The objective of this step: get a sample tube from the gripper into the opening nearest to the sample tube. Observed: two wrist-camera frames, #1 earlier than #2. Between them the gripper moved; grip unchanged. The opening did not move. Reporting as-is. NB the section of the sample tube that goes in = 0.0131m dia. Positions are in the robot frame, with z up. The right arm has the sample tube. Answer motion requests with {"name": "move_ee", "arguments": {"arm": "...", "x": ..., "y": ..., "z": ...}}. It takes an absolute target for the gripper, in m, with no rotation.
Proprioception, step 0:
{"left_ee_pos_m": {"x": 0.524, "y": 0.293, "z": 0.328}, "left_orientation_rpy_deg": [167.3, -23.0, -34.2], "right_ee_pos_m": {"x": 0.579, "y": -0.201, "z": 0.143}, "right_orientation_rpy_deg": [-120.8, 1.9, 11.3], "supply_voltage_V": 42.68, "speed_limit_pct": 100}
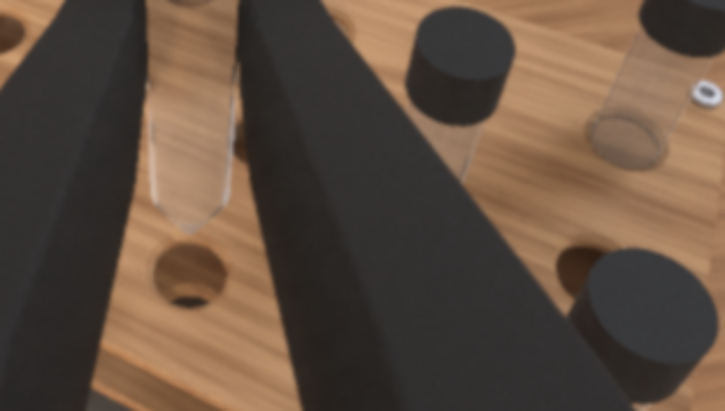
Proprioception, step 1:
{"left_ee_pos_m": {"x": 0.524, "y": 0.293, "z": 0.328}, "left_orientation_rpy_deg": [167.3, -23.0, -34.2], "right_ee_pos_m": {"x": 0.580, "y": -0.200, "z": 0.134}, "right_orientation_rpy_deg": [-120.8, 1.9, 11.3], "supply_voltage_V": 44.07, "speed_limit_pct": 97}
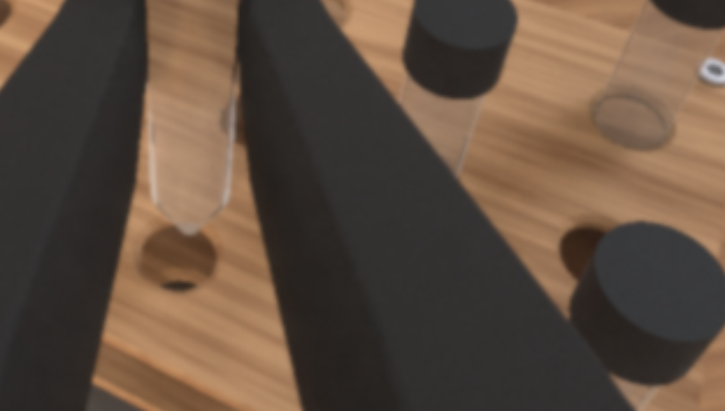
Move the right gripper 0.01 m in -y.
{"name": "move_ee", "arguments": {"arm": "right", "x": 0.580, "y": -0.210, "z": 0.134}}
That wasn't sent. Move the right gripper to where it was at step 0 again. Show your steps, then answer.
Now at {"x": 0.580, "y": -0.200, "z": 0.134}
Move by {"x": -0.001, "y": -0.001, "z": 0.009}
x: 0.580 - 0.001 = 0.579
y: -0.200 - 0.001 = -0.201
z: 0.134 + 0.009 = 0.143
=> {"name": "move_ee", "arguments": {"arm": "right", "x": 0.579, "y": -0.201, "z": 0.143}}
